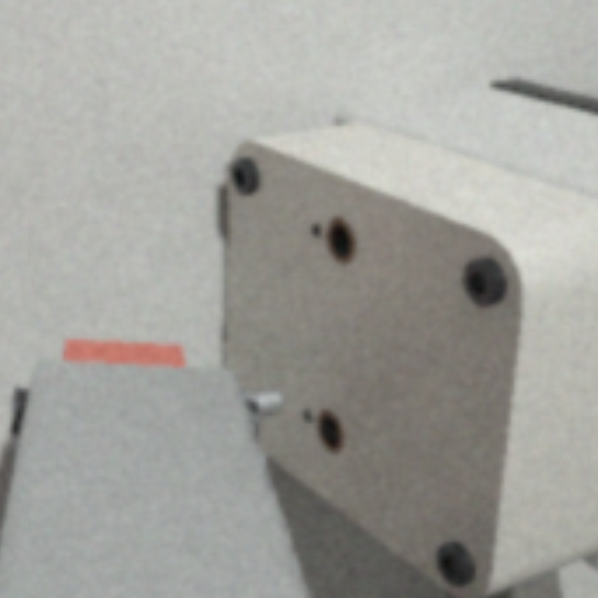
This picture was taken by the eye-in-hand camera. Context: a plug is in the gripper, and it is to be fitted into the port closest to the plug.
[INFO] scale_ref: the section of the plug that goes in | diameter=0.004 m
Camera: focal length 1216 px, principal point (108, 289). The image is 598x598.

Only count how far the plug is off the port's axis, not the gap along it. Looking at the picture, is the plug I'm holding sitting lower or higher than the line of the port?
higher

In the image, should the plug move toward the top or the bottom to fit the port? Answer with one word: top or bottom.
bottom

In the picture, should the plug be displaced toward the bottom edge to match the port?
Yes
